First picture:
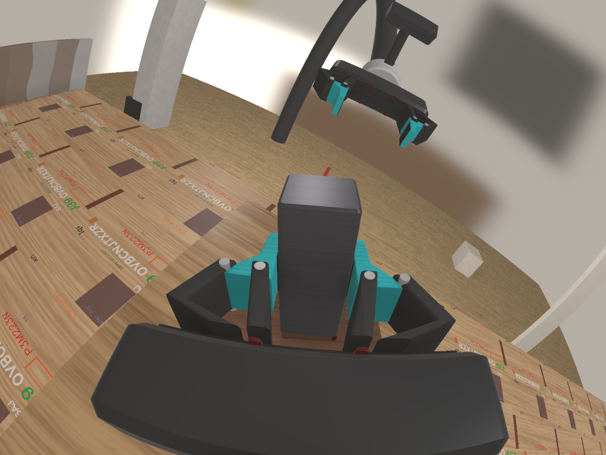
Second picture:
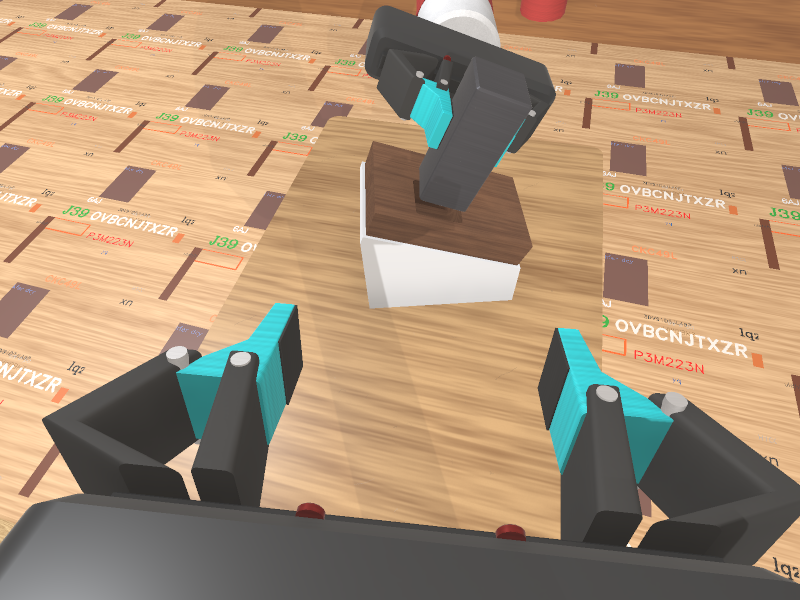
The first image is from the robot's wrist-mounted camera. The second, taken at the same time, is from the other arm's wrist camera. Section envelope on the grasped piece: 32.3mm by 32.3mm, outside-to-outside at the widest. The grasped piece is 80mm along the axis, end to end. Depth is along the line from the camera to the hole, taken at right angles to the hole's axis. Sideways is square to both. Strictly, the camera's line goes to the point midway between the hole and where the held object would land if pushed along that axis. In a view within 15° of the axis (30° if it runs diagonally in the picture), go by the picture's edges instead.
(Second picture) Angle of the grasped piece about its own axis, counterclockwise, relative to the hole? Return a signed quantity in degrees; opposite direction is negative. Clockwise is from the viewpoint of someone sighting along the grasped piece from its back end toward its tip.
-3
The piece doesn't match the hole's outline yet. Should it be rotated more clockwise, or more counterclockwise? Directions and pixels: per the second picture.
It should be rotated more counterclockwise.
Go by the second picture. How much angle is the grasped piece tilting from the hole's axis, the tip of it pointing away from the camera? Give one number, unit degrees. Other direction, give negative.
2
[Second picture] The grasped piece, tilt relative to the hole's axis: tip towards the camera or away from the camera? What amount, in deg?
2 degrees away
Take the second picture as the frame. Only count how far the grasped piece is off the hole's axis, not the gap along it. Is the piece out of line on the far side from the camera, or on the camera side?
On the far side from the camera, 3 mm.
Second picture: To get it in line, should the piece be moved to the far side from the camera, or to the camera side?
To the camera side, 3 mm.
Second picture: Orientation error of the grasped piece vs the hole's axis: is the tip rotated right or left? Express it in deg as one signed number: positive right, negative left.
-1
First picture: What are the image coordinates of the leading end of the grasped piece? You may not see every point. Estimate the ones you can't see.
(310, 314)
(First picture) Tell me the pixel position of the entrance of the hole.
(309, 317)
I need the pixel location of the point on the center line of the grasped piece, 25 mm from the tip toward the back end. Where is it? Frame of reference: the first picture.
(312, 284)
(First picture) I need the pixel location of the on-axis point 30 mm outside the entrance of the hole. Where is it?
(312, 285)
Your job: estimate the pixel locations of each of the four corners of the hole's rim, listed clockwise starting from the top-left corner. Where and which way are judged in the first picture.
(284, 296), (334, 299), (337, 340), (280, 338)
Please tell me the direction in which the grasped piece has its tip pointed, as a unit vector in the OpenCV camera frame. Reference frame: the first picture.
[-0.04, 0.84, 0.54]
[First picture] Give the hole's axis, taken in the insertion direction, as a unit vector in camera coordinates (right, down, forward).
[-0.05, 0.82, 0.57]
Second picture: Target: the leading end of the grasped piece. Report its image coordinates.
(441, 190)
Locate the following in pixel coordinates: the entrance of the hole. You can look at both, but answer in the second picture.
(437, 201)
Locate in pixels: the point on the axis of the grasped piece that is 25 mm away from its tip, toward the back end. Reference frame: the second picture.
(457, 161)
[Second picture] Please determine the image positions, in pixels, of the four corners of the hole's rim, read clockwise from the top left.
(412, 179), (457, 190), (463, 223), (416, 213)
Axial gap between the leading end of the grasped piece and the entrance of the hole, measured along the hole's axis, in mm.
8 mm
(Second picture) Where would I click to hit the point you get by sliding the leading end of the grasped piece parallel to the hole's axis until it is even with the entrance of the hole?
(437, 198)
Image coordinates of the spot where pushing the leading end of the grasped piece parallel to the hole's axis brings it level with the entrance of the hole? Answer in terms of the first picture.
(309, 321)
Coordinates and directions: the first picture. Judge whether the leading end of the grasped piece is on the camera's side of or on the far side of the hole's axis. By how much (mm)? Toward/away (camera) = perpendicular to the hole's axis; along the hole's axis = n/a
3 mm to the camera's side
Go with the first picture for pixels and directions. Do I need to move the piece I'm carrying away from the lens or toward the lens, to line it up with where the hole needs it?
I need to move it away from the lens.
